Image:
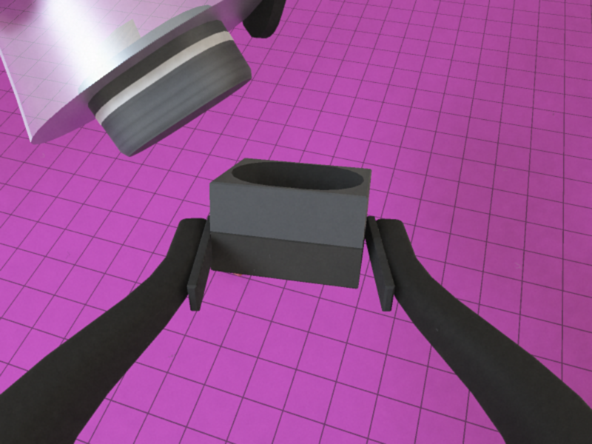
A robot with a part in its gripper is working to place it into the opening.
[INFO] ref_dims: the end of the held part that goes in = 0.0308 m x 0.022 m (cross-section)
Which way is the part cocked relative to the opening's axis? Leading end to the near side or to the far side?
Near side
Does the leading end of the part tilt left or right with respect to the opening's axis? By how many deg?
34° right
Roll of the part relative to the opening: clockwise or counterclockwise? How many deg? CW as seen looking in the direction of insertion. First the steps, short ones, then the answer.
Across its leading end, its midline runs from [132, 155] to [251, 78]
Matched to the opening, that would run from [139, 152] to [248, 79]
So it's rolled about 13° counterclockwise
=> 13° counterclockwise
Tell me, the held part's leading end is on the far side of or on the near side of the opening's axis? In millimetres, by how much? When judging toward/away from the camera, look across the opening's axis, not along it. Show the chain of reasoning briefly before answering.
Leading end at [190, 117], opening at [297, 174]
Gap along the axis ≈ 17.1 mm
Pushed straight in, it lands at [193, 199]
Its miss has a component of 26.5 px to the near side
Scale that way ≈ 1.13 px/mm
Offset = 26.5 / 1.13 = 23.5 mm
=> 23.5 mm to the near side
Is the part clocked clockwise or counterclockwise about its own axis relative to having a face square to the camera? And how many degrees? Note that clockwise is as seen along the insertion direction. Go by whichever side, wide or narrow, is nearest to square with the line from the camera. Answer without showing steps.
10° clockwise
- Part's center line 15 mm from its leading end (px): [146, 50]
